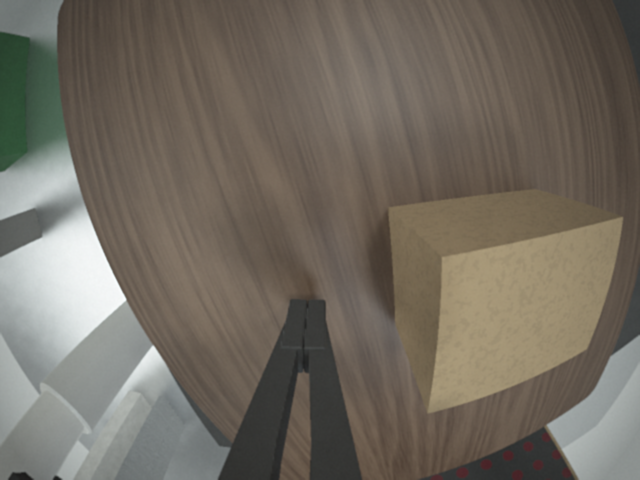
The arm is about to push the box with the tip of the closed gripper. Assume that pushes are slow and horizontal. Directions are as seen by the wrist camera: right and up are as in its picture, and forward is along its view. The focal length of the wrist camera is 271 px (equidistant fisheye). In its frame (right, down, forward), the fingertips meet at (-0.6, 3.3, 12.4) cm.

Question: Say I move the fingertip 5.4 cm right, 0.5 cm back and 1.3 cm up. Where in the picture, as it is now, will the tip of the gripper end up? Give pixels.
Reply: (424, 284)

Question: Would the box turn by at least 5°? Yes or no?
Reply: No

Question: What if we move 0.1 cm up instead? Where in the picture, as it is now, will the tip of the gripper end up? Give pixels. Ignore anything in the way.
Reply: (307, 308)

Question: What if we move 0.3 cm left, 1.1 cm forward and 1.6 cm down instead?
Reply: (302, 335)

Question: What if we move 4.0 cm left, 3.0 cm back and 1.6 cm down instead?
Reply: (203, 363)
